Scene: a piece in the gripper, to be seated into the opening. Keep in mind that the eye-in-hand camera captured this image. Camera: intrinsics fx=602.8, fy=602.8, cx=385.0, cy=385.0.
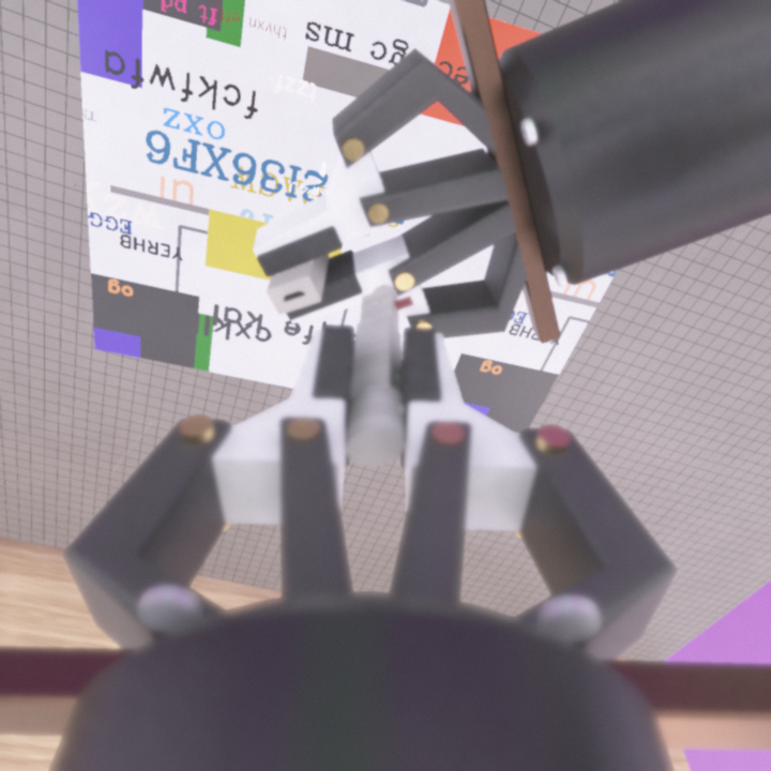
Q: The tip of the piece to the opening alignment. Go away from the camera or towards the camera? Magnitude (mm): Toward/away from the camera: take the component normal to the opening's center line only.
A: 6.8 mm away
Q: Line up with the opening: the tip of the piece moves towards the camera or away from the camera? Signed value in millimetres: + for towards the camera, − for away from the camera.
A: -6.8
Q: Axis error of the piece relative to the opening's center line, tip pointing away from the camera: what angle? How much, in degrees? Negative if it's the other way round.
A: 0
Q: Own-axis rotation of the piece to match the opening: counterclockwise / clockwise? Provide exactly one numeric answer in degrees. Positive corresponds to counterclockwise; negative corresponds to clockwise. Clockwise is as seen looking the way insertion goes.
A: -3
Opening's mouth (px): (293, 295)
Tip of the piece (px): (380, 286)
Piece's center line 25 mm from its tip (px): (378, 346)
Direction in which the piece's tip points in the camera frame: [0.01, -0.61, 0.79]
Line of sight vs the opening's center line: 30°
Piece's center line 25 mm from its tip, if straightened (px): (378, 346)
